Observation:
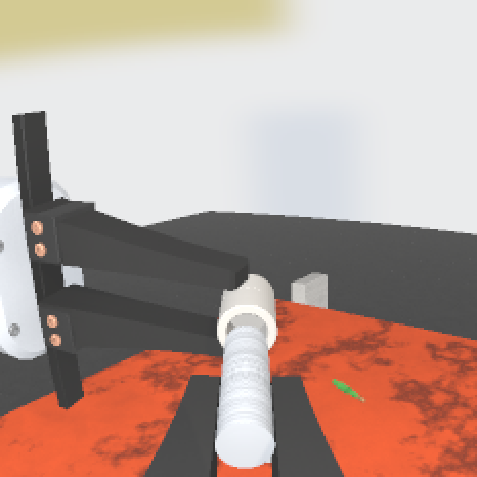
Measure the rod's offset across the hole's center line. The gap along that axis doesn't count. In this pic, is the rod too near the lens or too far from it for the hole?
Too near
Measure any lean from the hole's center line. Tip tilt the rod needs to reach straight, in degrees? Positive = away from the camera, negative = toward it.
-2°
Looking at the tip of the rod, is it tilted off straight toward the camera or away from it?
Away
